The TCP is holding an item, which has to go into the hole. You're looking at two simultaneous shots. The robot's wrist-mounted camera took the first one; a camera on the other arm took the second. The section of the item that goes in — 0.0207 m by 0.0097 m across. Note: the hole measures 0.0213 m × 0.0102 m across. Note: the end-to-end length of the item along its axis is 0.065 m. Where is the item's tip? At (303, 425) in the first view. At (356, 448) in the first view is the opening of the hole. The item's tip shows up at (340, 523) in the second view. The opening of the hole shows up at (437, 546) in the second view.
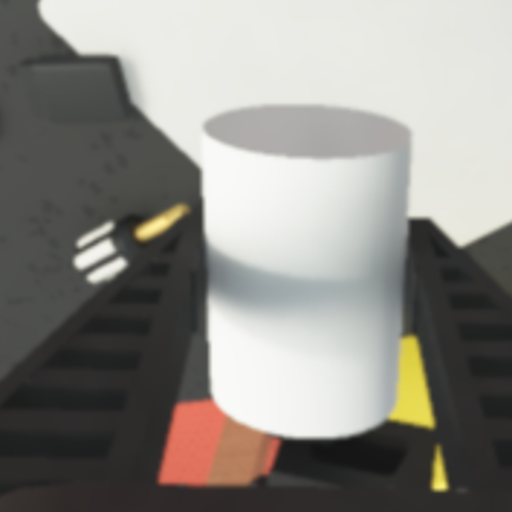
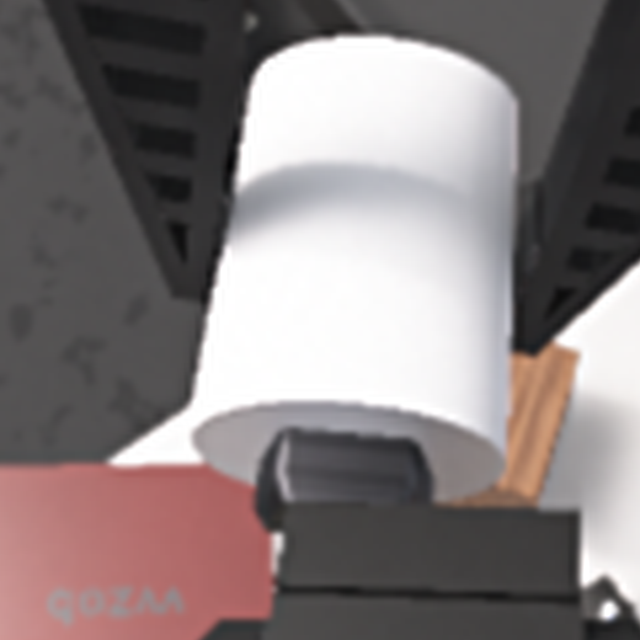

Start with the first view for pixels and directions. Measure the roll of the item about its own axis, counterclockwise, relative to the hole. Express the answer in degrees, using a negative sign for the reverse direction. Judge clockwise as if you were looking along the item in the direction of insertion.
7

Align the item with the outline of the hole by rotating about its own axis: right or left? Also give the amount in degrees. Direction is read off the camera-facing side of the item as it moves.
7° left

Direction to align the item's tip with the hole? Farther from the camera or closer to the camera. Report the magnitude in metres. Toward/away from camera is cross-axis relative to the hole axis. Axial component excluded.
0.0025 m closer

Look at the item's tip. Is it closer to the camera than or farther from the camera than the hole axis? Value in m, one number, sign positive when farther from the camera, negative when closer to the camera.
0.0025

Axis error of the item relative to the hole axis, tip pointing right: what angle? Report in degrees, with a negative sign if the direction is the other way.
0

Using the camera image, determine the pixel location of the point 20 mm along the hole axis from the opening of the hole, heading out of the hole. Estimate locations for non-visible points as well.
(359, 366)

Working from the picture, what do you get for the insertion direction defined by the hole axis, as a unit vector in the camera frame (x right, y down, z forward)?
[0.00, 0.94, 0.33]

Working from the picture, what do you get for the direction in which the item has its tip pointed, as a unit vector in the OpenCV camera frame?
[0.00, 0.94, 0.33]

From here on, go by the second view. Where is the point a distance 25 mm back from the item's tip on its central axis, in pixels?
(360, 340)

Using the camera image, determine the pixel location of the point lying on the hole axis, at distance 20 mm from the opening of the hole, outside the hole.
(446, 394)

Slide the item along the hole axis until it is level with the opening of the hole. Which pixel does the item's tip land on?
(338, 545)

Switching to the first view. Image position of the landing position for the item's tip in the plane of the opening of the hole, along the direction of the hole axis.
(303, 436)

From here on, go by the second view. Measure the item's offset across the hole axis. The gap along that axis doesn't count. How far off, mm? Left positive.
10.9 mm

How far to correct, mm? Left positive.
-10.9 mm
